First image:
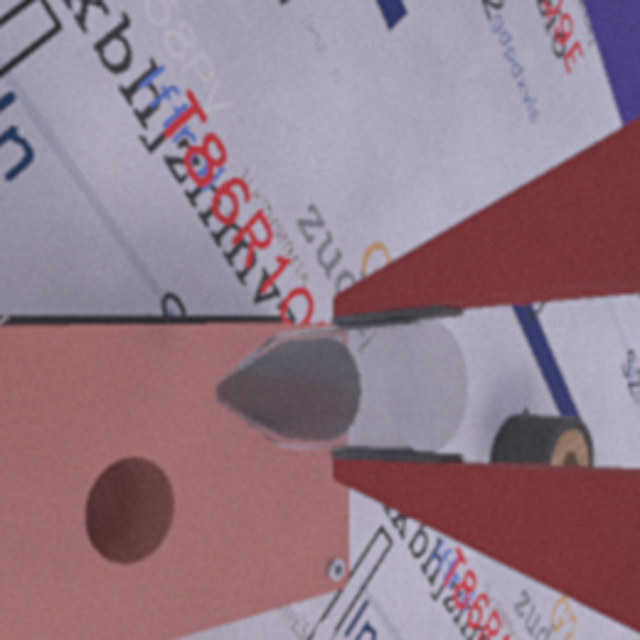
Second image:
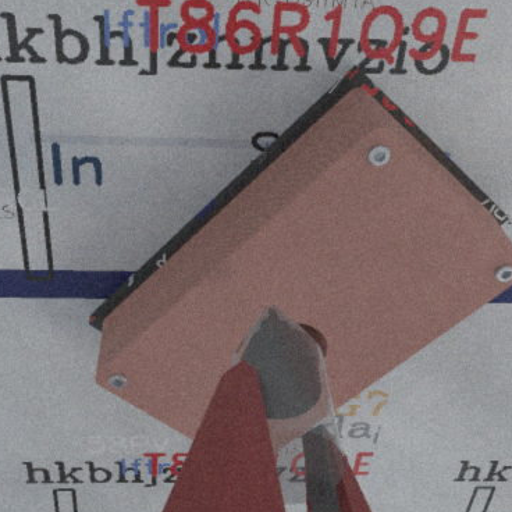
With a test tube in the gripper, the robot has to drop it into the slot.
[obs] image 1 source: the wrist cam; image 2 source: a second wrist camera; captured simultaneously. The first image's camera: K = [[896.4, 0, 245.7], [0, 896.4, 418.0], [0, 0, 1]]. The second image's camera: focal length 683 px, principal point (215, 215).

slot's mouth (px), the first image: (131, 510)
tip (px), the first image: (222, 392)
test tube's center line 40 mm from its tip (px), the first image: (395, 386)
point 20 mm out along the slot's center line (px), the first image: (198, 526)
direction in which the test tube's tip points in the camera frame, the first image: [-0.67, 0.00, 0.74]
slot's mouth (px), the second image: (290, 351)
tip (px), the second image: (272, 312)
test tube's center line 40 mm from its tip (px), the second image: (287, 442)
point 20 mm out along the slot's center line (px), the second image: (301, 406)
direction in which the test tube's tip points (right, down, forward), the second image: [0.00, -0.49, 0.87]
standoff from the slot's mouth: 12.0 mm
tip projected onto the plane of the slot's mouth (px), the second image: (266, 282)
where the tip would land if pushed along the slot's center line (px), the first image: (181, 389)

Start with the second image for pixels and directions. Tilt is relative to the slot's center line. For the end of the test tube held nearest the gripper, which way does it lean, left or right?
left

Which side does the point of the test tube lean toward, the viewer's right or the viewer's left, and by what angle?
The viewer's right, 2°

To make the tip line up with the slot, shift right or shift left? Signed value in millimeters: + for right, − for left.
2.9

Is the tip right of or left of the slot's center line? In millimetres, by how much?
left, 2.9 mm

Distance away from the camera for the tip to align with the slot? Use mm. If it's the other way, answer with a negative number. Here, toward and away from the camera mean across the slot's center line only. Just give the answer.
25.1

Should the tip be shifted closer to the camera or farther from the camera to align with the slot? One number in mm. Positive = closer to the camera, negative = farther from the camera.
-25.1

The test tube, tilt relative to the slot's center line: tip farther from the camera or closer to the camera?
farther

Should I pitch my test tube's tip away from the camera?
No.

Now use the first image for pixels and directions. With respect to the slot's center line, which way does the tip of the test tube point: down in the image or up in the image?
down

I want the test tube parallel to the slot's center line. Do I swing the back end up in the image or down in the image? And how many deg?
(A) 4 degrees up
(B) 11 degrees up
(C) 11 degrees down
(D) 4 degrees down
D
